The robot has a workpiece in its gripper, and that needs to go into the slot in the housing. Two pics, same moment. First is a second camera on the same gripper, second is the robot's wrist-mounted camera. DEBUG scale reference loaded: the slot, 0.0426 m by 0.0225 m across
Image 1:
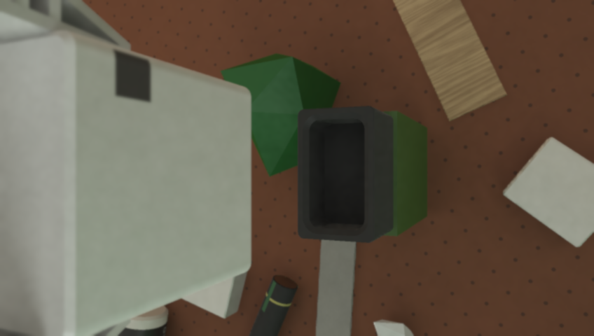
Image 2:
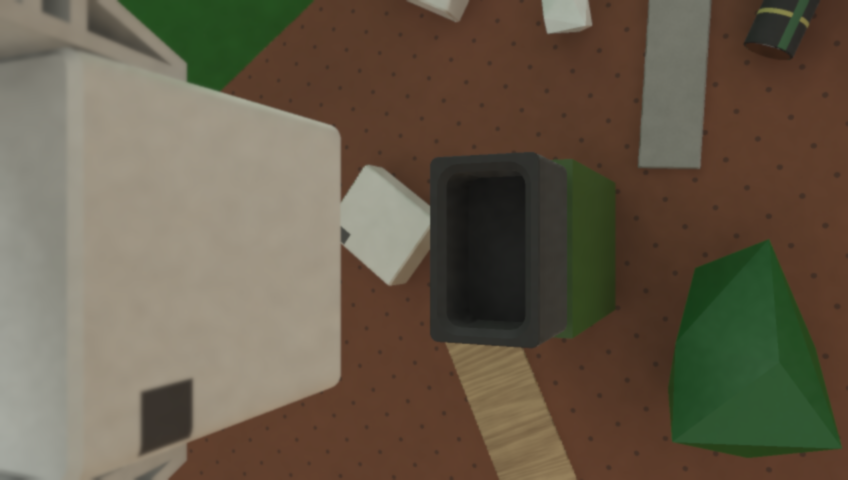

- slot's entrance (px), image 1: (334,174)
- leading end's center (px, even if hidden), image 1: (215,179)
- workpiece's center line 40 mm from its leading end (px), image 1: (50,185)
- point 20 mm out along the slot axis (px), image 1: (315,174)
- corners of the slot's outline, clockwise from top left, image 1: (307,119), (363,117), (363,231), (307,228)
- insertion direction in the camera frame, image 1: [0.40, 0.00, 0.92]
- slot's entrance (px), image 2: (482,249)
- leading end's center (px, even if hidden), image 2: (291,255)
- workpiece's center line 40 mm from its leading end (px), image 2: (50,264)
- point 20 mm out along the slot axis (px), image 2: (455,250)
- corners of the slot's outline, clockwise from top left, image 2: (443,171), (523,168), (523,331), (443,327)
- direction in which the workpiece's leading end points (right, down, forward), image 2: [0.41, 0.00, 0.91]
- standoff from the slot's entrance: 8.41 cm
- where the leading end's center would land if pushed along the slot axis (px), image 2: (475,249)
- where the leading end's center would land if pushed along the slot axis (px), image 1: (339,174)
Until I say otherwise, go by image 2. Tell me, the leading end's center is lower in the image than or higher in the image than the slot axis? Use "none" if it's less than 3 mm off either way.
none
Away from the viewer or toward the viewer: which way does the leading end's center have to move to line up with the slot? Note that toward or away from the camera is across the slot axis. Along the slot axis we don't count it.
toward
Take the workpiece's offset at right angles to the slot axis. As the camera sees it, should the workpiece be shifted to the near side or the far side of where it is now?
the near side
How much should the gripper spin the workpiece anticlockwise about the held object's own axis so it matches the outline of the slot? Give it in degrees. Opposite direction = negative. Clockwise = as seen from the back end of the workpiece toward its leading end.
0
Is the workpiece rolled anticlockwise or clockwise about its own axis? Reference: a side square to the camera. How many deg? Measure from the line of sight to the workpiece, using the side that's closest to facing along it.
clockwise, 2°
